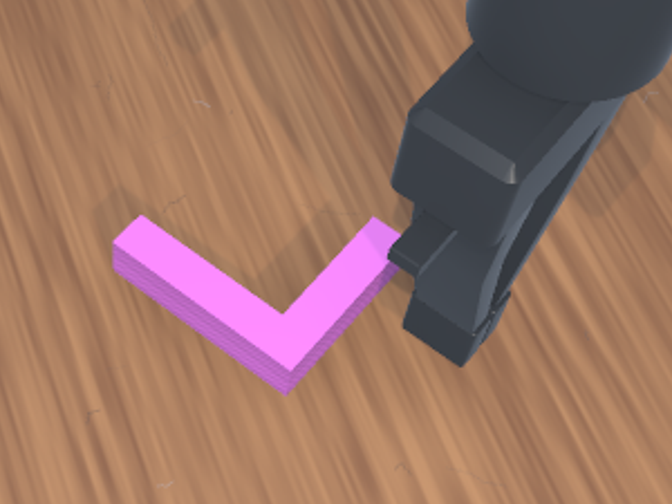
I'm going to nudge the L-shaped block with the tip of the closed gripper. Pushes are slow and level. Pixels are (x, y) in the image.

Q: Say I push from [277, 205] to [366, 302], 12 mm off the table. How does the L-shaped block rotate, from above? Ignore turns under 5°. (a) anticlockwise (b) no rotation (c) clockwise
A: c
